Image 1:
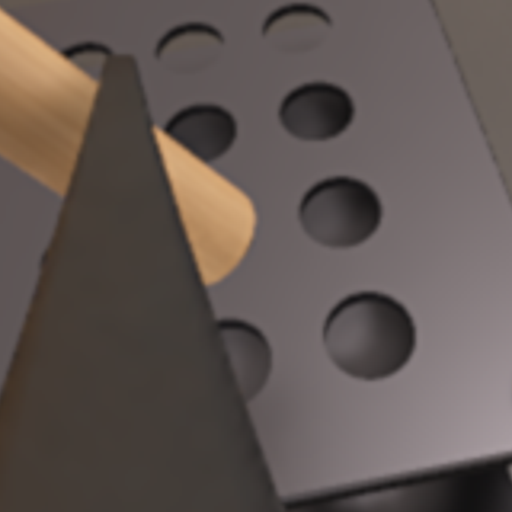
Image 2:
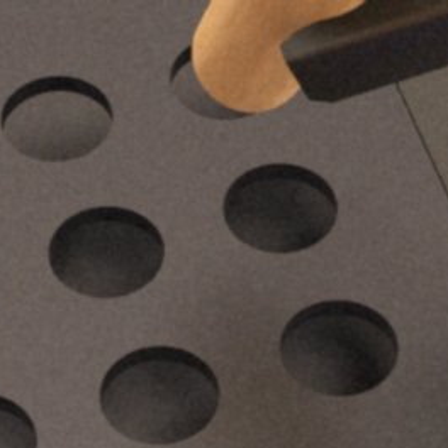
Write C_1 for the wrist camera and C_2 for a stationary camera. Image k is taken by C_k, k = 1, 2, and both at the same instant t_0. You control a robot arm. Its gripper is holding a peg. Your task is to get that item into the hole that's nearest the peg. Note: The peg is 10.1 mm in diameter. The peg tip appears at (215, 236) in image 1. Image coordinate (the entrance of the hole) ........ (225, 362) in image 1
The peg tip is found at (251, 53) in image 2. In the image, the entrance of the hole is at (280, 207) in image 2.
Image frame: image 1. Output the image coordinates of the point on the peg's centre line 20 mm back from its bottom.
(84, 142)
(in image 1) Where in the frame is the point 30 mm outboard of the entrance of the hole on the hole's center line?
(182, 194)
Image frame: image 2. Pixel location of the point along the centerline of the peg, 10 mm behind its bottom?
(267, 28)
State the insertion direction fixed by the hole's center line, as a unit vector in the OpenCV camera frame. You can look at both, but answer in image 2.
[0.00, 0.53, 0.85]
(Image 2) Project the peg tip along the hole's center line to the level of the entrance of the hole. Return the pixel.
(250, 197)
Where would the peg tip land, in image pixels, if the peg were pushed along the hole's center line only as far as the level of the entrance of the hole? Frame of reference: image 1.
(240, 340)
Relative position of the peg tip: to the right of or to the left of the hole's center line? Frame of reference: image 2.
Left
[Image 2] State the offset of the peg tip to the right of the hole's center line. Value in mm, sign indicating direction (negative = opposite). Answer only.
-2.7
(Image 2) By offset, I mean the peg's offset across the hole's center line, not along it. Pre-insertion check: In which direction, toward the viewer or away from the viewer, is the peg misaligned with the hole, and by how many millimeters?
Away from the viewer, 1.2 mm
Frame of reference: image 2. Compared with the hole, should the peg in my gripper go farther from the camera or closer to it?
It should go closer to the camera.
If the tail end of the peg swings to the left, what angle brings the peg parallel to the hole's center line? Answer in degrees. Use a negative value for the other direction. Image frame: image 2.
8
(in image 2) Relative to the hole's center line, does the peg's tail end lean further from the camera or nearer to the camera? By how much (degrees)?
30° nearer
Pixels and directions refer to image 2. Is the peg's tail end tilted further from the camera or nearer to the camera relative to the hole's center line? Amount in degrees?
30° nearer
